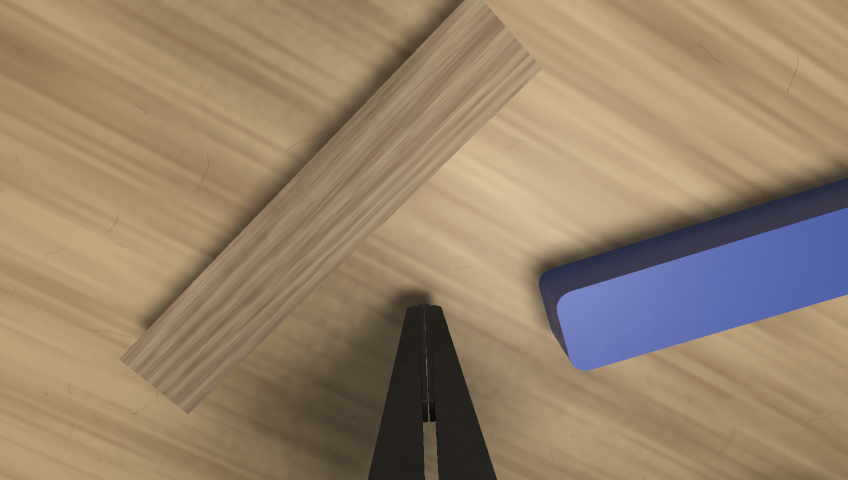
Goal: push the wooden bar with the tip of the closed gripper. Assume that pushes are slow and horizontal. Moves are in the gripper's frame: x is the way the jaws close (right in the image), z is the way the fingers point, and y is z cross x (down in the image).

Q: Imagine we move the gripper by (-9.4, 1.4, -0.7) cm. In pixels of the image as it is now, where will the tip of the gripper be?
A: (87, 381)

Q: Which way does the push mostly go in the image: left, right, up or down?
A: left

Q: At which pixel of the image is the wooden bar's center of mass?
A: (322, 217)

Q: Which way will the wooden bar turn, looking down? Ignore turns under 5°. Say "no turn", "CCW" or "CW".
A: CW

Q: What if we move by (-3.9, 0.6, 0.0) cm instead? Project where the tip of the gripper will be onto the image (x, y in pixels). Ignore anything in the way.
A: (284, 334)

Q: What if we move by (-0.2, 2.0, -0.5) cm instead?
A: (419, 373)

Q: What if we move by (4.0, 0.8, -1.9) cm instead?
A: (583, 385)
